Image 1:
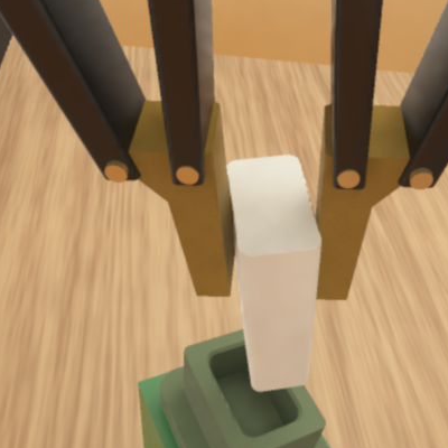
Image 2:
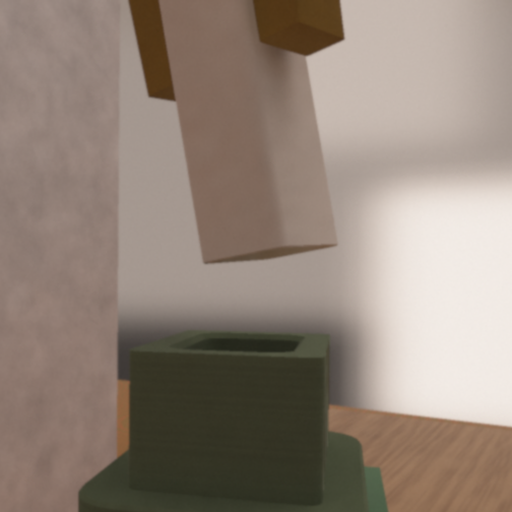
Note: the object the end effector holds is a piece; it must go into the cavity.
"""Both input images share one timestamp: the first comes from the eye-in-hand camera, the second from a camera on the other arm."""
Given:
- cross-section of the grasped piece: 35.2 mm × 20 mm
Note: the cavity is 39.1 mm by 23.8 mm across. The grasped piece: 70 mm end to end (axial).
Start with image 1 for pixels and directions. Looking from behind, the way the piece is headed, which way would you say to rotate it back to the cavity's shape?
Counterclockwise.
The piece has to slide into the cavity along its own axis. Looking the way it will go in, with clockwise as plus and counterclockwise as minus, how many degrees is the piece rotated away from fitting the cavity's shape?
+18°
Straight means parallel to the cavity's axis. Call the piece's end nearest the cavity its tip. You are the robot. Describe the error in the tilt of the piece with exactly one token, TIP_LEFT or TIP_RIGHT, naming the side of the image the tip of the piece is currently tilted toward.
TIP_RIGHT
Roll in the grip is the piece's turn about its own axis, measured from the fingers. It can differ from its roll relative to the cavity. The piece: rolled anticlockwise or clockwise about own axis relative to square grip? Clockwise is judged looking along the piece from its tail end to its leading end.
Anticlockwise
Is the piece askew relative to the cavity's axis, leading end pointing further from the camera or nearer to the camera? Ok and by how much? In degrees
Further, 6°
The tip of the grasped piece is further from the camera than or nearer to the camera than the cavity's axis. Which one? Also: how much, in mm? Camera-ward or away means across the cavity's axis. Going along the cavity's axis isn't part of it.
Further, 5.9 mm
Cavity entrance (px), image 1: (253, 385)
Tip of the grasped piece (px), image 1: (273, 345)
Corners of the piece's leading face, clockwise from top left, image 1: (240, 310), (292, 304), (309, 384), (252, 393)
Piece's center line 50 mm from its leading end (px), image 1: (271, 253)
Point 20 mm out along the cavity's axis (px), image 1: (260, 355)
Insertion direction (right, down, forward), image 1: [-0.16, 0.64, 0.75]
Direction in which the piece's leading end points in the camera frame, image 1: [0.00, 0.58, 0.82]
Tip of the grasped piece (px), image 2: (274, 254)
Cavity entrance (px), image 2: (242, 341)
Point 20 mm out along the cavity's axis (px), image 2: (243, 252)
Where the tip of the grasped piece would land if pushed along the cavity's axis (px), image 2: (273, 341)
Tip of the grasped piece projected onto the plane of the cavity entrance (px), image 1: (265, 375)
